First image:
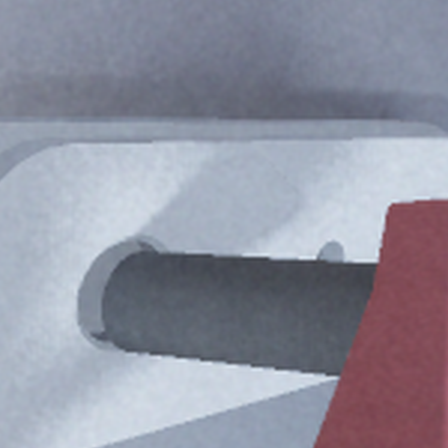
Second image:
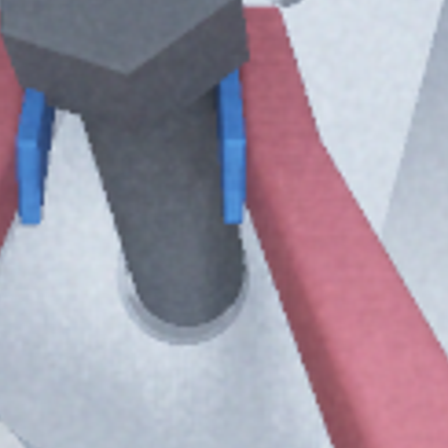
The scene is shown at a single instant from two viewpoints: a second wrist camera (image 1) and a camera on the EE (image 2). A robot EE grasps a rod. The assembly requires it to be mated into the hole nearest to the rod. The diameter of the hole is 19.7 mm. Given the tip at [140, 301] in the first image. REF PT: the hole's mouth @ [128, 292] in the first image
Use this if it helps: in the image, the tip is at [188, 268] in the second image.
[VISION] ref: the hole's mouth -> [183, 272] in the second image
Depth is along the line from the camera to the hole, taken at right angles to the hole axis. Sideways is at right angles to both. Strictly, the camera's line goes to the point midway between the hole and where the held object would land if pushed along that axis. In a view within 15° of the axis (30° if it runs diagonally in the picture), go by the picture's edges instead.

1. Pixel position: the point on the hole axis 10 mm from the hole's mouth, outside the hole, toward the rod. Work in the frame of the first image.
[161, 306]
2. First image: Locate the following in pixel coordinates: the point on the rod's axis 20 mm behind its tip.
[221, 308]
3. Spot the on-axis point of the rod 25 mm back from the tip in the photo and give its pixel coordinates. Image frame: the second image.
[172, 199]
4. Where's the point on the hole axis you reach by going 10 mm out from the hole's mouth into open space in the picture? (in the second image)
[183, 258]
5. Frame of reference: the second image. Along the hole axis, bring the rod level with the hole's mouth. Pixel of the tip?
[188, 272]
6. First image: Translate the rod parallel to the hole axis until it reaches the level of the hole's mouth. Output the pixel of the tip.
[129, 296]
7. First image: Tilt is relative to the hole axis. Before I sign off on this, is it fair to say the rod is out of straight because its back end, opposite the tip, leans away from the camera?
Yes
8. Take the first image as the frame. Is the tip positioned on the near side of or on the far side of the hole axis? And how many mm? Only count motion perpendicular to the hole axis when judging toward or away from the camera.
1 mm to the far side
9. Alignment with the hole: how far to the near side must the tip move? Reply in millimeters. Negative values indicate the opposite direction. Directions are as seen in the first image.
1
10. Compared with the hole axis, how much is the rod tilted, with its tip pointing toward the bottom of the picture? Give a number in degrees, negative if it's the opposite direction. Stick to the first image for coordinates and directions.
12.1
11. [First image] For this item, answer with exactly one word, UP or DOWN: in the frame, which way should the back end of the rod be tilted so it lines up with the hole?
DOWN
